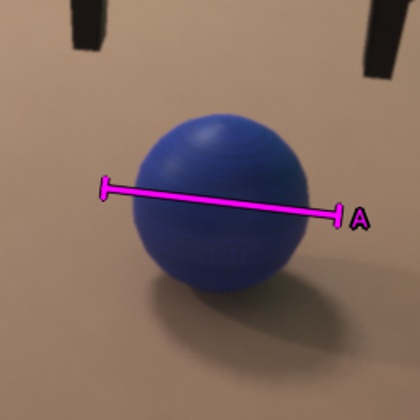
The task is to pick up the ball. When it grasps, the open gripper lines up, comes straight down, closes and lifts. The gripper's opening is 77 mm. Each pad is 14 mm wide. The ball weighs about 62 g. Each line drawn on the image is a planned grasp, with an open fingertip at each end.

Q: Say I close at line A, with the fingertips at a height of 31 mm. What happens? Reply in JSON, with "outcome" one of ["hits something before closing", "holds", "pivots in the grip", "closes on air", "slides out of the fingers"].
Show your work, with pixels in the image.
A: Open fingertips: (104, 188) and (338, 215)
Way in: clear.
The fingers overlap it by 27 mm from their tips.
Width at the pads: 58 mm
Once gripped, the pads press on it about 10° from head-on.
Weight: about 62 g
Center of mass: (221, 203), 4 mm horizontally from the middle of where it's gripped
The pads can hold that.
Answer: {"outcome": "holds"}
